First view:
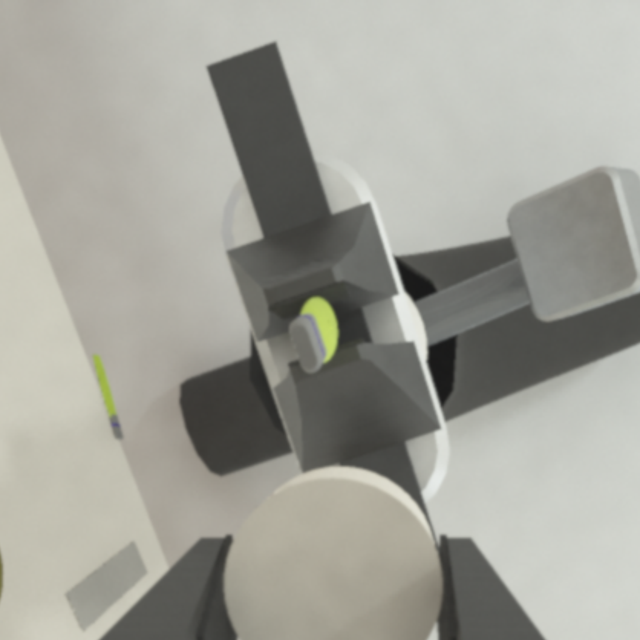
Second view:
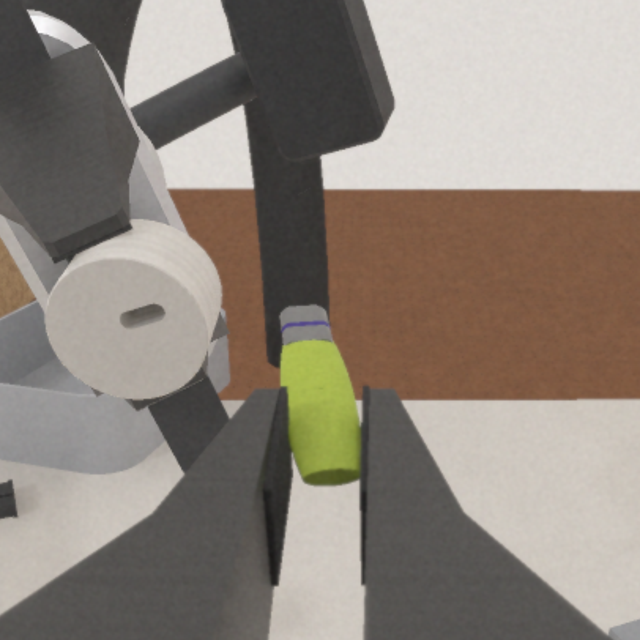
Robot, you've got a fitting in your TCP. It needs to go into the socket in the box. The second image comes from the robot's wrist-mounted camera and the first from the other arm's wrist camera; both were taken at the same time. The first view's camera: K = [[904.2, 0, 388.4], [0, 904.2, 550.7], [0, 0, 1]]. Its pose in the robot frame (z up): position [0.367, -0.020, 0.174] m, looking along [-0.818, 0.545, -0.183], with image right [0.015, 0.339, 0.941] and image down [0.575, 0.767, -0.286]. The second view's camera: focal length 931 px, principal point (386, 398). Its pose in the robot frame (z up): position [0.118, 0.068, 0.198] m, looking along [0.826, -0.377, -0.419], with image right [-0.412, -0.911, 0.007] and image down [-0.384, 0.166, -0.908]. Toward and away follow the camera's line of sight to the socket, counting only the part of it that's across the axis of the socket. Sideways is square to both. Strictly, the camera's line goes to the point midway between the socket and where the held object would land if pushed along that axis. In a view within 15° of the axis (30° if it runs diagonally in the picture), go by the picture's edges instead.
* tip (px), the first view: (304, 347)
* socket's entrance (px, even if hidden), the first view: (353, 536)
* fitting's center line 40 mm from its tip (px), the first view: (325, 322)
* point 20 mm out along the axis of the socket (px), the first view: (358, 515)
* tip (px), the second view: (302, 312)
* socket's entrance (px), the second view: (142, 316)
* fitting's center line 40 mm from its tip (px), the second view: (326, 443)
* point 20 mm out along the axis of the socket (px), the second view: (112, 380)
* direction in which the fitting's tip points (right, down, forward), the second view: [-0.15, -0.48, 0.86]
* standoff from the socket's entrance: 2.0 mm
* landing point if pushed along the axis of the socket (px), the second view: (303, 306)
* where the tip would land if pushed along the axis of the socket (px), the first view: (302, 346)
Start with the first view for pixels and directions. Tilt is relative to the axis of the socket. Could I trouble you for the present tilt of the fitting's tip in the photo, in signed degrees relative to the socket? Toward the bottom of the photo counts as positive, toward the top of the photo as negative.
+9°
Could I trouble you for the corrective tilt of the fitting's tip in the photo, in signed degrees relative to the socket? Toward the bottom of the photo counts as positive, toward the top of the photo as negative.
-9°
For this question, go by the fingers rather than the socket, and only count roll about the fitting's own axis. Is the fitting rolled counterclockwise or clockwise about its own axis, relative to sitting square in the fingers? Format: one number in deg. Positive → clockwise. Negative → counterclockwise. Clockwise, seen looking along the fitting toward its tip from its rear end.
0
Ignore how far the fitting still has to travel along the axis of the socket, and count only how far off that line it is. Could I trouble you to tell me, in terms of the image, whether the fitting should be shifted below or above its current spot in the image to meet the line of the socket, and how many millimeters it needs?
Below, 25.4 mm
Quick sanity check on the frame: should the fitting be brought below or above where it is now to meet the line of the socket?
Below
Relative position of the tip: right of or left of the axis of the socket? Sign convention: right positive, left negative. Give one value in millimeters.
-6.5
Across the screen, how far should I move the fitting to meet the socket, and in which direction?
6.5 mm to the right
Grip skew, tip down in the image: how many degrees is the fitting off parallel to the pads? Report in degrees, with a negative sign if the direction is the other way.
8
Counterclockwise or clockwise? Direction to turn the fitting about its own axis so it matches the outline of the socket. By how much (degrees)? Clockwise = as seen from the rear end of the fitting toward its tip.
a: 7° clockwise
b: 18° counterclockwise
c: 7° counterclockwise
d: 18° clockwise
b
